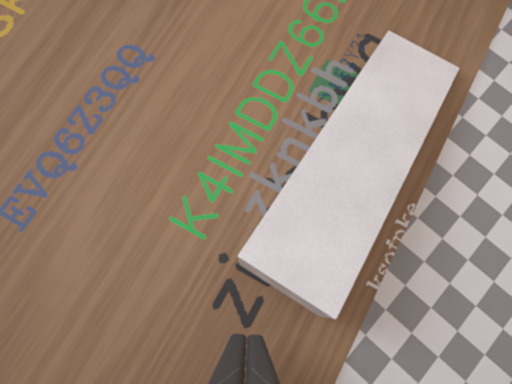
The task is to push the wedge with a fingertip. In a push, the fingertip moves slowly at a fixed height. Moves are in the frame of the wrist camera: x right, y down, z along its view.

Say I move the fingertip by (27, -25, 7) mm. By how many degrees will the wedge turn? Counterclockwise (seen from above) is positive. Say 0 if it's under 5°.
9

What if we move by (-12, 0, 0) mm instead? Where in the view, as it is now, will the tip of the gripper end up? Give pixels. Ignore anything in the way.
(207, 349)

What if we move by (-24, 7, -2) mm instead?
(166, 375)
